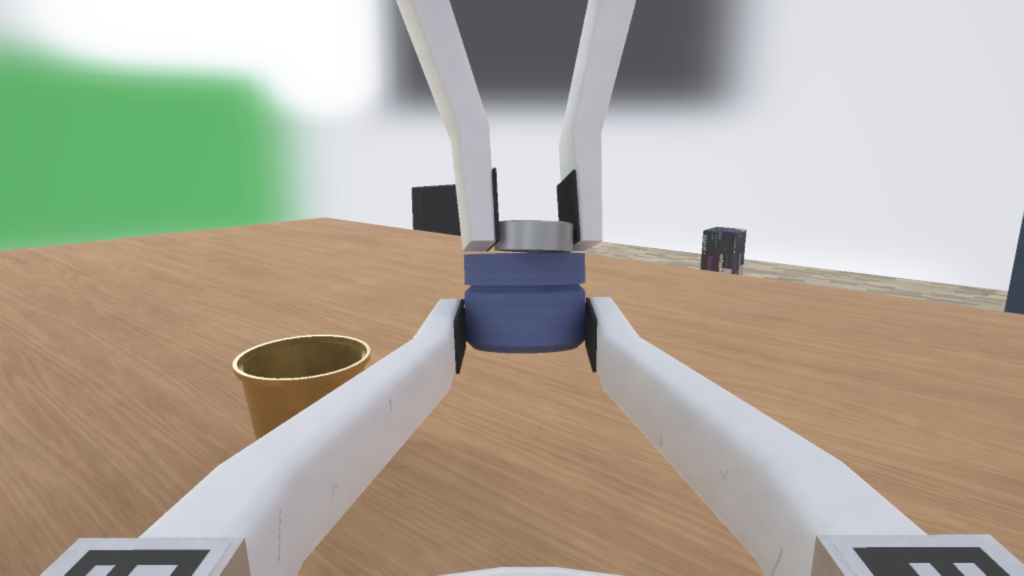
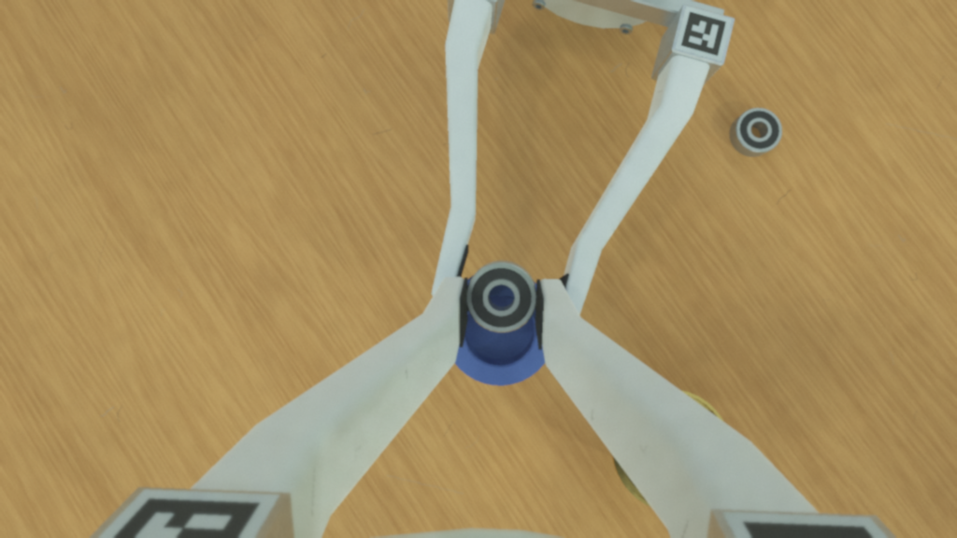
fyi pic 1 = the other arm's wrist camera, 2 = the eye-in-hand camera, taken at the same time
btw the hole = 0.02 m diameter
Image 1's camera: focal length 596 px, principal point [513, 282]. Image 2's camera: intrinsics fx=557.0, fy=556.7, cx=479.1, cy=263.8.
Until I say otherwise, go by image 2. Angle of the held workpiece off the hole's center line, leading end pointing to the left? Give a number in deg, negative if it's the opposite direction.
-2
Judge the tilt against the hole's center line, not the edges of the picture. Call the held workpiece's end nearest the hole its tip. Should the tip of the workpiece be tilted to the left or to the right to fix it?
The tip should be tilted to the left.
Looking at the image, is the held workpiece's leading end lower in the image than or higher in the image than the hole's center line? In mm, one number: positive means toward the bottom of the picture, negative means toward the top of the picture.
-10.8
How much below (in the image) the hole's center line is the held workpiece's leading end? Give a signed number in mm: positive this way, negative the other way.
-10.8
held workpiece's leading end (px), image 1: [533, 251]
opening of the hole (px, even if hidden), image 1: [524, 254]
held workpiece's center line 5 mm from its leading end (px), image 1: [533, 230]
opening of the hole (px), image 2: [499, 331]
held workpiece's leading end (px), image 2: [502, 294]
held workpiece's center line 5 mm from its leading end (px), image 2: [501, 296]
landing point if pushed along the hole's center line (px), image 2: [502, 293]
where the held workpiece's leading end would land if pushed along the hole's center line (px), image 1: [533, 253]
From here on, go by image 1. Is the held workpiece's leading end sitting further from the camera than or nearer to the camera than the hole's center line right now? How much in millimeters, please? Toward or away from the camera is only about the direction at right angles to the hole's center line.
nearer, 10.5 mm
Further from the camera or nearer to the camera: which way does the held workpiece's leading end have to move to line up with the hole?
further
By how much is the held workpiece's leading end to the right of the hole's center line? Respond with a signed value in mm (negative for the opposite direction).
2.3
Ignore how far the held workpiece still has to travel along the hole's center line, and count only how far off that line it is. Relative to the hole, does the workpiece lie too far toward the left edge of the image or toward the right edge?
It lies too far toward the right edge.
